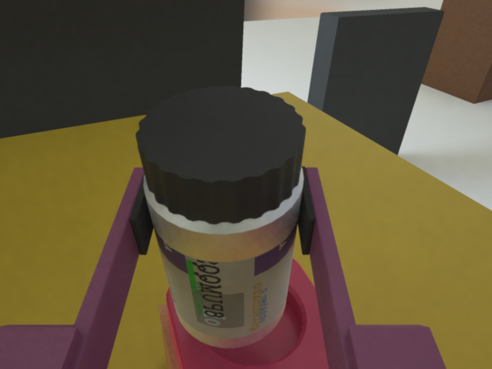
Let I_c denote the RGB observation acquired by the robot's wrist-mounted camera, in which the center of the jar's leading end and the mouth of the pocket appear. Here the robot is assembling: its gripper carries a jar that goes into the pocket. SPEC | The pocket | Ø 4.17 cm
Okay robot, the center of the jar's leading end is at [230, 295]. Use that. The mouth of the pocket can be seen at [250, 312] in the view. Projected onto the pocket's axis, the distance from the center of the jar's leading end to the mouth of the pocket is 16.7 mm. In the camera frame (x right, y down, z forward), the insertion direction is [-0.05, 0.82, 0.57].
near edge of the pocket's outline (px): [248, 363]
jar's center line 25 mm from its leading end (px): [228, 253]
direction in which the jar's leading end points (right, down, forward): [0.00, 0.73, 0.68]
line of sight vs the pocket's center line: 36°
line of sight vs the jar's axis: 30°
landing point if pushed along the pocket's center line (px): [229, 323]
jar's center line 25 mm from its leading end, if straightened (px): [232, 244]
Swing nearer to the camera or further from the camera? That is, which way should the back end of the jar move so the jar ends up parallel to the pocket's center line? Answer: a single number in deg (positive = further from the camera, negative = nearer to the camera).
8
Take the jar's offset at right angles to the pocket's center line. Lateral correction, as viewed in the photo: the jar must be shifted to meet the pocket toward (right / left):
Right
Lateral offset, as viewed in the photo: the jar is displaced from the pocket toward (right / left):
Left
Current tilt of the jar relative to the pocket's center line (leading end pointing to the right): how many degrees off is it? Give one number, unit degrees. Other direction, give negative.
2
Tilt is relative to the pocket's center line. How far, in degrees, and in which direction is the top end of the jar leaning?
2° to the left
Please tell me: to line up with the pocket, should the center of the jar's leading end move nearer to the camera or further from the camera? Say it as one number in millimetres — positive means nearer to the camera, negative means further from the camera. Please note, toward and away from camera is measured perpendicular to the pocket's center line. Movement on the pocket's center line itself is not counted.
-5.3
